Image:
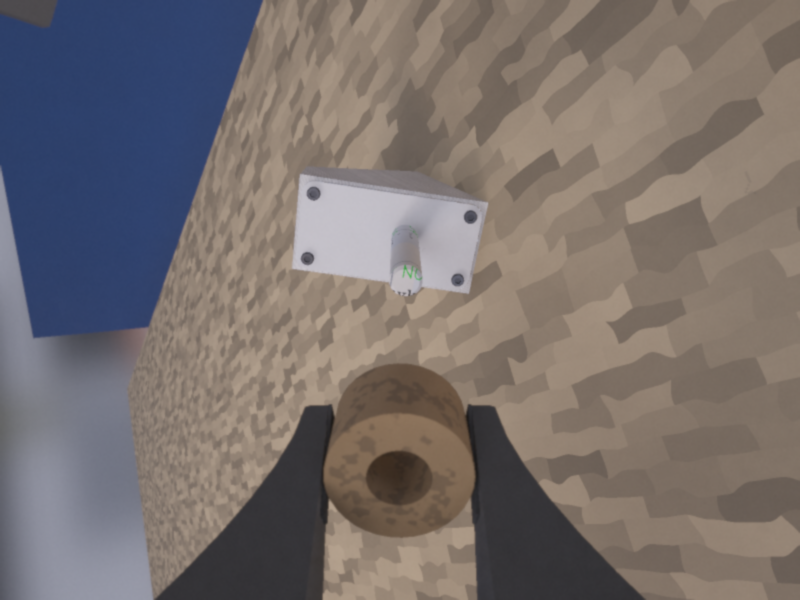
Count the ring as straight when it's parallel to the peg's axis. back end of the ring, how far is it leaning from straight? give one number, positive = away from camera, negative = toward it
-2°

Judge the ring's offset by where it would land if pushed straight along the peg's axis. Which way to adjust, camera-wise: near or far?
Far.

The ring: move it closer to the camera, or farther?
Farther

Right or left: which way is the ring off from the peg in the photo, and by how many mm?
Left, 2.1 mm

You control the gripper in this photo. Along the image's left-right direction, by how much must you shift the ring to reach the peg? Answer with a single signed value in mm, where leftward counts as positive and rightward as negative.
-2.1 mm

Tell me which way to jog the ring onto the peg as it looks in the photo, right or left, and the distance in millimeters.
Right, 2.1 millimeters
